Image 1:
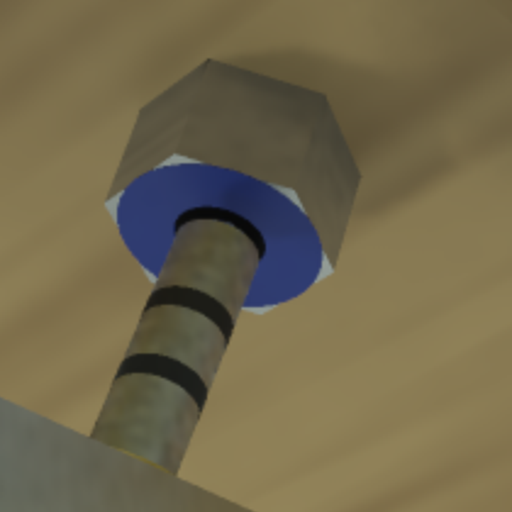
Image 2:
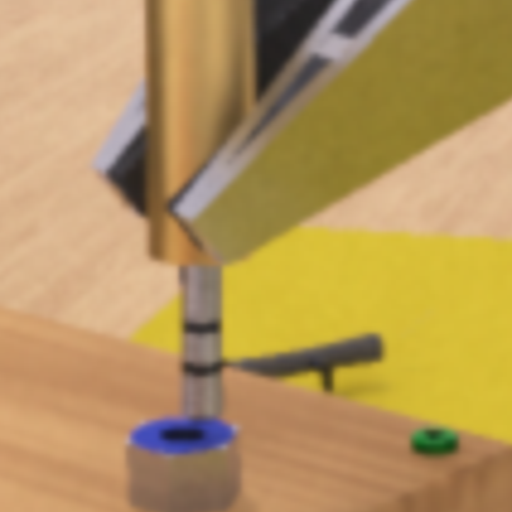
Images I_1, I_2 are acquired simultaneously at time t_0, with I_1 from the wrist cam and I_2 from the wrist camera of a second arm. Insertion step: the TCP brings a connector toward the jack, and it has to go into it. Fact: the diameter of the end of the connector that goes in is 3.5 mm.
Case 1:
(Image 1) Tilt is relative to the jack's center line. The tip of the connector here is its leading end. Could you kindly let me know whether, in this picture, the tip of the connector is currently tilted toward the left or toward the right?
The tip is tilted toward the right.
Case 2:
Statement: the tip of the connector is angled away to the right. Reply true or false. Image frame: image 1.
true
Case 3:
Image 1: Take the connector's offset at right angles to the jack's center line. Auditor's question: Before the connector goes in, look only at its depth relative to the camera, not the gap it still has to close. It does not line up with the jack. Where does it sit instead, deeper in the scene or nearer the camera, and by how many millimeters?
Nearer the camera, 2 mm
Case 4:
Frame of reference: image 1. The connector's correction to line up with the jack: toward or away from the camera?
Away
